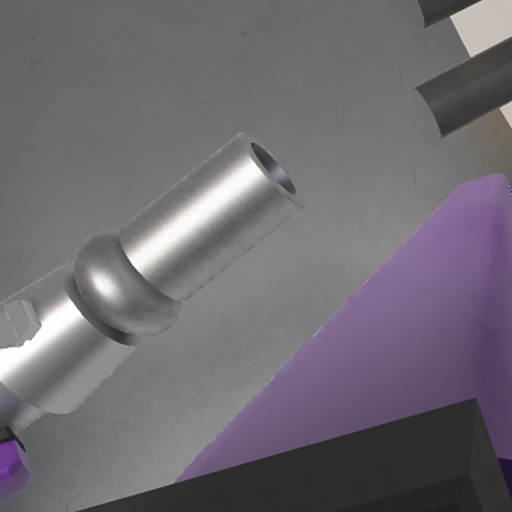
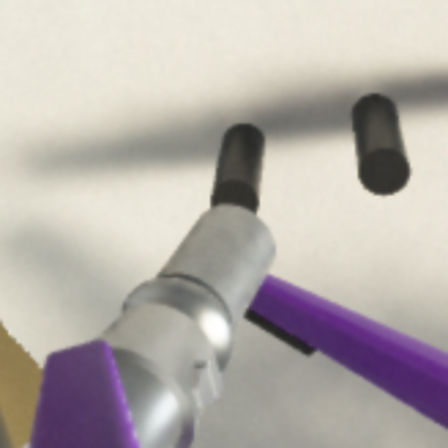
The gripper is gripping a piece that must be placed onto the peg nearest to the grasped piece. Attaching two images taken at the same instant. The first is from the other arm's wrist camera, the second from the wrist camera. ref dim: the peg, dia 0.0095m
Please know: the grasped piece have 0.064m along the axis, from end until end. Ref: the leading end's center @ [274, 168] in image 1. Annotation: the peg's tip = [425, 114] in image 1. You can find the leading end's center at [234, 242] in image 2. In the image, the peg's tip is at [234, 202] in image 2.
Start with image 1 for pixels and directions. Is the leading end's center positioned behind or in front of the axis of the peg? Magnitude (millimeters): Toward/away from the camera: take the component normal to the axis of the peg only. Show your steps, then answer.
Image 1: leading end at [274, 168], peg at [425, 114]
Image 2: leading end at [234, 242], peg at [234, 202]
Let g be the gap along the axis, d the offset away from image 1's camera, and s the offset downward in image 1
s ≈ -3.5 mm
In image 1 it looks 24.4 mm out along the axis: 0.98 g + 0.21 d = 24.4
In image 2 it looks 1.1 mm across the axis (right is positive): -0.99 d - 0.16 s = 1.1
Solving: g = 25.0 mm, d = -0.5 mm
Answer: 0.5 mm in front
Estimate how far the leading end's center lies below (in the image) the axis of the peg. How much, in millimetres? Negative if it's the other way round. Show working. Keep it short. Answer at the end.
Leading end at [274, 168], peg at [425, 114]
Gap along the axis ≈ 25.0 mm
Pushed straight on, it lands at [416, 94]
Its miss has a component of 22.2 px toward the top of the picture
Scale that way ≈ 6.28 px/mm
Offset = 22.2 / 6.28 = 3.5 mm
Answer: -3.5
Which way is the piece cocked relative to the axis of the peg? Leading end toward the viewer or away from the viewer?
toward
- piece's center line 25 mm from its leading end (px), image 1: [145, 270]
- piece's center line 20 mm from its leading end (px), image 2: [194, 304]
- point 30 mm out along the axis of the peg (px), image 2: [223, 271]
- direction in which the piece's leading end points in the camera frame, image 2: [0.46, -0.40, 0.79]
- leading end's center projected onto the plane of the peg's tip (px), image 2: [242, 187]
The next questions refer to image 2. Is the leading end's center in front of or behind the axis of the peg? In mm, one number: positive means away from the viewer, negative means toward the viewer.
-3.4
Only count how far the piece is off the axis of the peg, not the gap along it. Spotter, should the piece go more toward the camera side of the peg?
No
